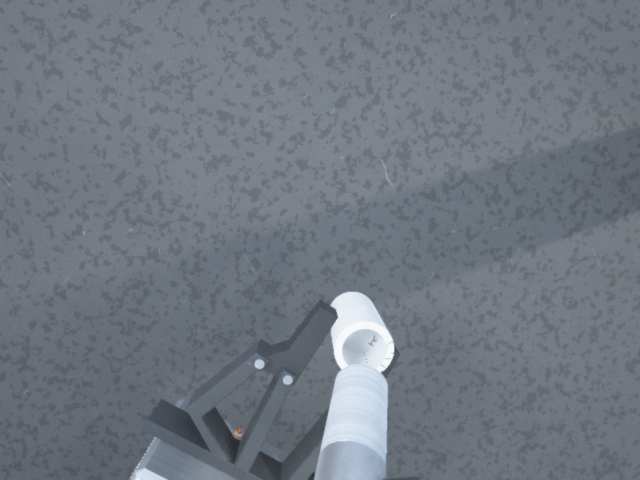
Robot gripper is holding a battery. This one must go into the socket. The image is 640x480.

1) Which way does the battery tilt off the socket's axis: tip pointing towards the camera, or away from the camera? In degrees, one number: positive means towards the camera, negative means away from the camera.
7.3

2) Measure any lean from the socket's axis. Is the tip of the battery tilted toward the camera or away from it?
toward

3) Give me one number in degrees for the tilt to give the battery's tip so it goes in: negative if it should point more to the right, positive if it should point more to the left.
+15.6°

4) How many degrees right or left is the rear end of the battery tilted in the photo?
15.6° left.
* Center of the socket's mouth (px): (364, 350)
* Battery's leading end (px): (361, 384)
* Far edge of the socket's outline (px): (370, 370)
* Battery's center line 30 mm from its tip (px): (352, 461)
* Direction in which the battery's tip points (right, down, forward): [0.19, -0.34, 0.92]
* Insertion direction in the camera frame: [-0.03, -0.15, 0.99]
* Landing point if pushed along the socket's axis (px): (352, 352)
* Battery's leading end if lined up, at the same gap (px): (375, 382)
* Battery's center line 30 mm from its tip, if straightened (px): (377, 445)
